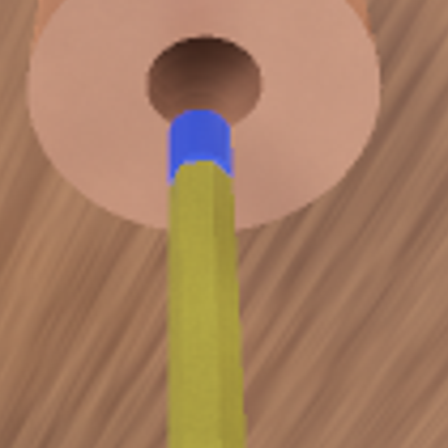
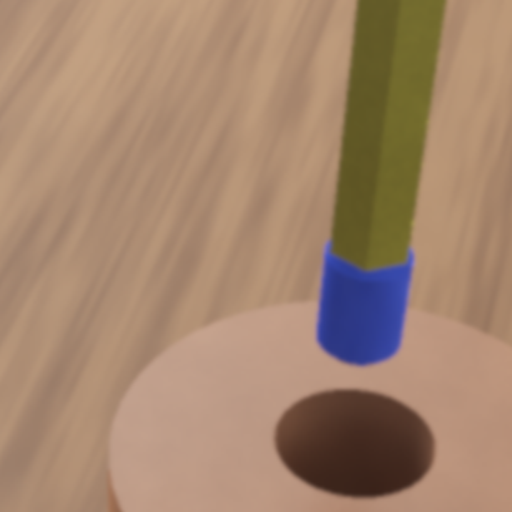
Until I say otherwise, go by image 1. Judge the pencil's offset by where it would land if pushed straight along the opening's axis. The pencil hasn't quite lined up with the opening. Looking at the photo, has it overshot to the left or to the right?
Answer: It has overshot to the left.
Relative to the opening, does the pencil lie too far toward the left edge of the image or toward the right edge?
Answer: It lies too far toward the left edge.
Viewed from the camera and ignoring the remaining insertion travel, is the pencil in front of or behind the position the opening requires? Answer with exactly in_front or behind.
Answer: in_front
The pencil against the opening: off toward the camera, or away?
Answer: toward the camera
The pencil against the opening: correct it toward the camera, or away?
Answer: away
